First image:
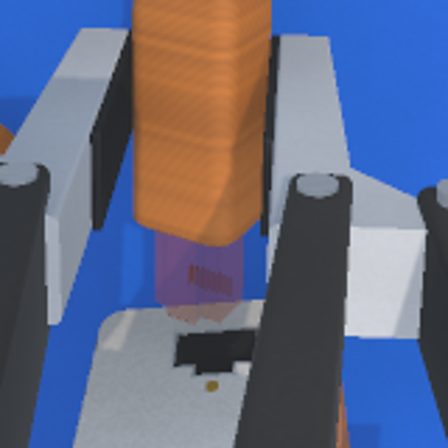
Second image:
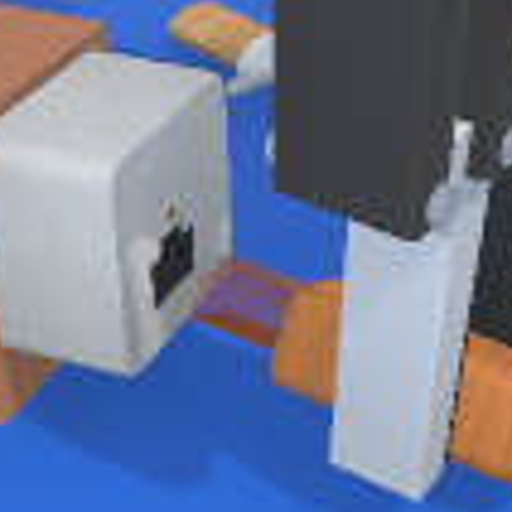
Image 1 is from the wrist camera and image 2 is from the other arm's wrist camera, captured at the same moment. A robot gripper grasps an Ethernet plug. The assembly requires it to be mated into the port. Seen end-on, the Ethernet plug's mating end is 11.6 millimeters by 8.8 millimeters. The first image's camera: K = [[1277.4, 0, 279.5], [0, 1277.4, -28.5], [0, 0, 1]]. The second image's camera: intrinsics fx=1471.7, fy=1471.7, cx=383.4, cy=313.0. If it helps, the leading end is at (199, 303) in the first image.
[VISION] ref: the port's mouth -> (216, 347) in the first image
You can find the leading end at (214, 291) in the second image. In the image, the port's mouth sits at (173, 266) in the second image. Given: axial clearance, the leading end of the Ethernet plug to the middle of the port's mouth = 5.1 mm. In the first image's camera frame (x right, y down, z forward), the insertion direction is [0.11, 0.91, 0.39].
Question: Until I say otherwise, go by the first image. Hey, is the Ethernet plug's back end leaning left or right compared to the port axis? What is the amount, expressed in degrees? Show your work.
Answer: Leading end at (199, 303)
30 mm back along its center line: (201, 125)
If it were straight, that would be at (171, 135)
The difference has a component of 31.1 px right
At about 6.89 px/mm, that's 31.1 / 6.89 = 4.5 mm
Its back end leans asin(4.5 / 30) = 9° that way, so its leading end points left
Answer: Right, 9°
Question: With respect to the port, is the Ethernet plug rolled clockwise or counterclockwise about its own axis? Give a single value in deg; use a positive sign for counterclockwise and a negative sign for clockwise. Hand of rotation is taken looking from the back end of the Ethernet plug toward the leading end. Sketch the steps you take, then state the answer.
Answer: Across its leading end, its midline runs from (167, 292) to (232, 313)
Matched to the port, that would run from (161, 301) to (236, 304)
So it's rolled about 26° clockwise
Answer: -26
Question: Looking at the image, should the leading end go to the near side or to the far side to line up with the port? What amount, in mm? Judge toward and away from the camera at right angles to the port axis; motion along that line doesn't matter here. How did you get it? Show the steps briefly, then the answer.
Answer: The first image: leading end at (199, 303), port at (216, 347)
The second image: leading end at (214, 291), port at (173, 266)
Let g be the gap along the axis, d the offset away from the first image's camera, and s the offset to the right in the first image
s ≈ -1.5 mm
In the first image it looks 6.9 mm out along the axis: 0.78 g + 0.63 d = 6.9
In the second image it looks 2.2 mm across the axis (down is positive): 0.7 d + 0.72 s = 2.2
Solving: g = 5.1 mm, d = 4.7 mm
Answer: Near side, 4.7 mm
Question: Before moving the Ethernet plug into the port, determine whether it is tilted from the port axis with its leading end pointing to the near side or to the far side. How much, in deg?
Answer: Near side, 4°
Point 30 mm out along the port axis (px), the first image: (189, 180)
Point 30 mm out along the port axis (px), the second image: (370, 310)
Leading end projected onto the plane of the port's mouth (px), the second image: (182, 284)
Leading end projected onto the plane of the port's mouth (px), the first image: (203, 329)
